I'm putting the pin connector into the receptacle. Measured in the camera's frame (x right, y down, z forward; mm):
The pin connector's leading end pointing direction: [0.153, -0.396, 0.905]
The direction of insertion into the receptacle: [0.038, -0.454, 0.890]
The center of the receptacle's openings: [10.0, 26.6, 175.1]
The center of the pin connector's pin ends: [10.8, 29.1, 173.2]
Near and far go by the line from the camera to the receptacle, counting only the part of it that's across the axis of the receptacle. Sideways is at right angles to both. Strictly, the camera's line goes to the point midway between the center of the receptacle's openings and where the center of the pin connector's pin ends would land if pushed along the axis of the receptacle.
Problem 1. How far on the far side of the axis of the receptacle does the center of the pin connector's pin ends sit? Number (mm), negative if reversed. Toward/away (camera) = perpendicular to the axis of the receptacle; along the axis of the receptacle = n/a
1
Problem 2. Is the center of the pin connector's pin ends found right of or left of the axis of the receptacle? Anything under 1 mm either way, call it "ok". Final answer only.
ok
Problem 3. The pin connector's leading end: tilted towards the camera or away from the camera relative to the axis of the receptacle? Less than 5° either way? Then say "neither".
neither
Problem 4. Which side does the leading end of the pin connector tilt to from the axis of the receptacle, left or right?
Right
